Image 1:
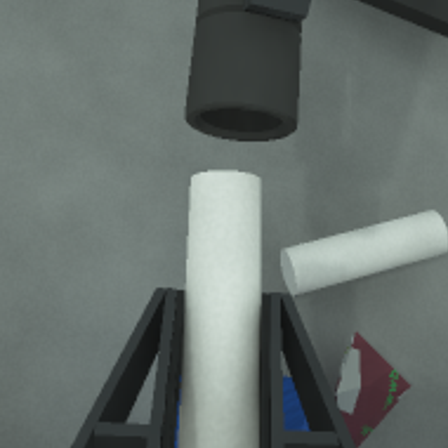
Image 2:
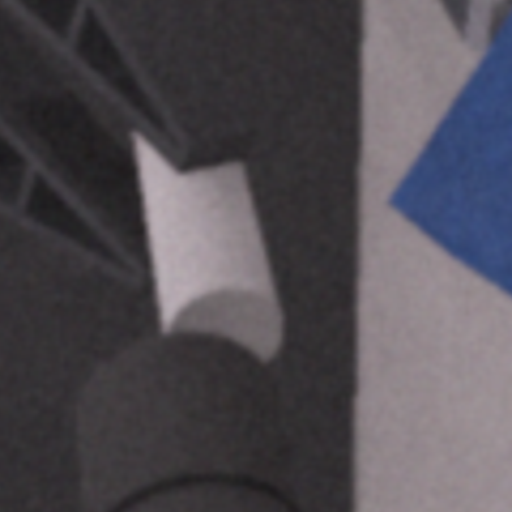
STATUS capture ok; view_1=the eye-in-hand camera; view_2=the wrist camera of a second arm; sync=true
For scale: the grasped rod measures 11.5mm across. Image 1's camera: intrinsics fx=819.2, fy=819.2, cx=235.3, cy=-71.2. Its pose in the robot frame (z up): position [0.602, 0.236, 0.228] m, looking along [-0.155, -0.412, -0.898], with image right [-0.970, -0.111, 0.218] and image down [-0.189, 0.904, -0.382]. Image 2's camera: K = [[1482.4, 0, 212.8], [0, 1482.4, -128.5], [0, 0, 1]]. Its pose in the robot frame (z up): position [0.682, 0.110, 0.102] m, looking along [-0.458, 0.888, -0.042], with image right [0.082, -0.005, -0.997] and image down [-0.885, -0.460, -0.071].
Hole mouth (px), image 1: [240, 124]
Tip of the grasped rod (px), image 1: [225, 179]
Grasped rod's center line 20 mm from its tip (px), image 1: [222, 314]
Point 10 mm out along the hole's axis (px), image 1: [235, 186]
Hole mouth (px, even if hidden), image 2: [176, 401]
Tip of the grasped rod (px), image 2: [224, 335]
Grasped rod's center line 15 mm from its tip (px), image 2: [205, 238]
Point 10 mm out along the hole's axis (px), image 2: [165, 323]
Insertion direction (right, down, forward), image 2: [0.13, 0.47, -0.88]
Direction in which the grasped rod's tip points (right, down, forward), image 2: [0.13, 0.41, -0.90]
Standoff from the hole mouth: 7.6 mm
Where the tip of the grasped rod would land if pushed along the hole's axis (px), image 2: [235, 395]
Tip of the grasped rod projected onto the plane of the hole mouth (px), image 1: [229, 134]

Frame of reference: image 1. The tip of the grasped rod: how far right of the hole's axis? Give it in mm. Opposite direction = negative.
-1.6

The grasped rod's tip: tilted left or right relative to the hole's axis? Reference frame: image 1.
Left

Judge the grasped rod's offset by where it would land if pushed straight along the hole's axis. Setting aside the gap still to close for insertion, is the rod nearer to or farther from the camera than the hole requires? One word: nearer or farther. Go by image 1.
farther

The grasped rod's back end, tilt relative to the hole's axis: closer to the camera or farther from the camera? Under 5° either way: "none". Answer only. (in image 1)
none
